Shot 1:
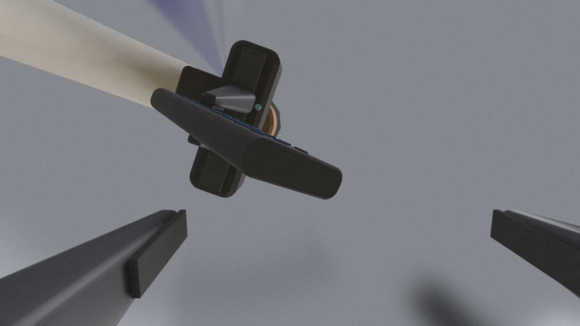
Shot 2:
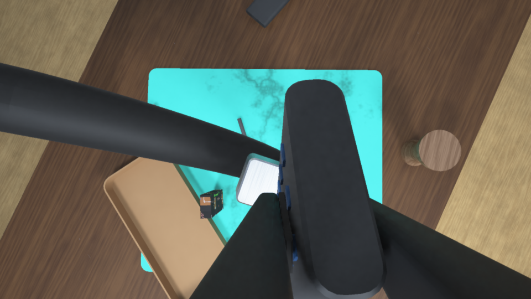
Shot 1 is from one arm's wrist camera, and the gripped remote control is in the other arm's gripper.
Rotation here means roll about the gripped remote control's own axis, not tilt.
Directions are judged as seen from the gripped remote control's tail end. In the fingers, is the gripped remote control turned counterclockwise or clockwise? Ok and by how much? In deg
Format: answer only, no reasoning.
5 deg counterclockwise
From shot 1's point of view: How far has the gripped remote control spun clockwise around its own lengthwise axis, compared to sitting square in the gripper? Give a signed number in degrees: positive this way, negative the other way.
+5
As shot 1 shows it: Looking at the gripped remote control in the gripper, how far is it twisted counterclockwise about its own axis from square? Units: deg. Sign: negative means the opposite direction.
-5
